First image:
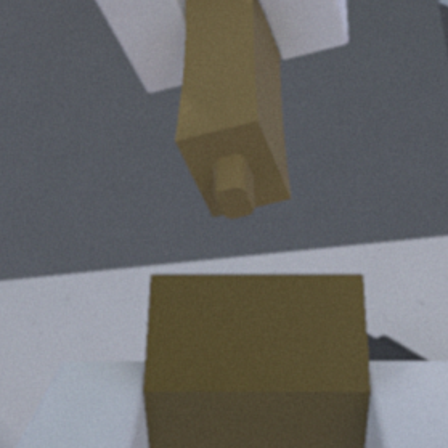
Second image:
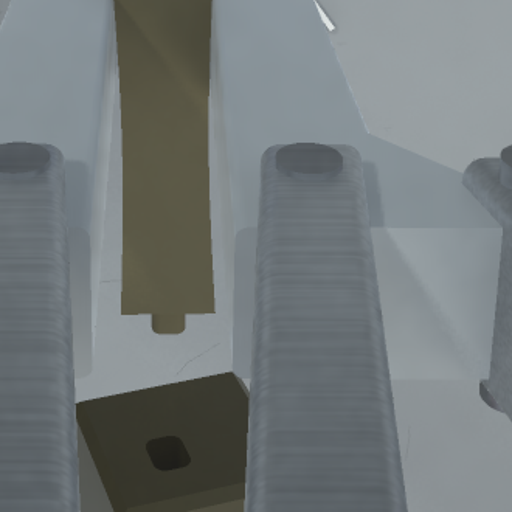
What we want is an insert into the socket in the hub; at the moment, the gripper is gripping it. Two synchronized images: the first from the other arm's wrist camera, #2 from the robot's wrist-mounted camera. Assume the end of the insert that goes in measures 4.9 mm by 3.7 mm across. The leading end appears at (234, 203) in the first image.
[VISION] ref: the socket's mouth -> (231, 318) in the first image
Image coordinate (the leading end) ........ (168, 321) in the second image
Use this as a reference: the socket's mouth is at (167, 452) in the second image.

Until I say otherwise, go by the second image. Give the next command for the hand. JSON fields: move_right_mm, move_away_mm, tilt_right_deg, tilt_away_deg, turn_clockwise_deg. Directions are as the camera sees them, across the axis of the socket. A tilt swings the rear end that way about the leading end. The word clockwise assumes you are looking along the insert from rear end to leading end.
{"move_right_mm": -0.1, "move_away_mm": -0.2, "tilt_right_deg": 1, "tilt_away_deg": 0, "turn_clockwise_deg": -18}
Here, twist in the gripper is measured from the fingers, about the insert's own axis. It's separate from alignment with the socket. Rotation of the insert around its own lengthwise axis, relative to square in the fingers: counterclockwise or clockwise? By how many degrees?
0.0°
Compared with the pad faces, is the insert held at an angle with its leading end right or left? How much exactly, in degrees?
Right, 0.9°
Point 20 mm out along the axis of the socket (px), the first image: (233, 185)
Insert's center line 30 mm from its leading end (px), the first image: (233, 34)
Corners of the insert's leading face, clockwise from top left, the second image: (151, 309), (185, 308), (185, 334), (151, 335)
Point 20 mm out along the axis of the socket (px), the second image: (167, 300)
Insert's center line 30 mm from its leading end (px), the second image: (164, 70)
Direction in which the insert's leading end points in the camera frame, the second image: [0.02, 0.95, 0.33]
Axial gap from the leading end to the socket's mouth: 17.2 mm
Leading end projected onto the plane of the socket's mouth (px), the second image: (168, 451)
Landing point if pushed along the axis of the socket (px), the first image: (232, 319)
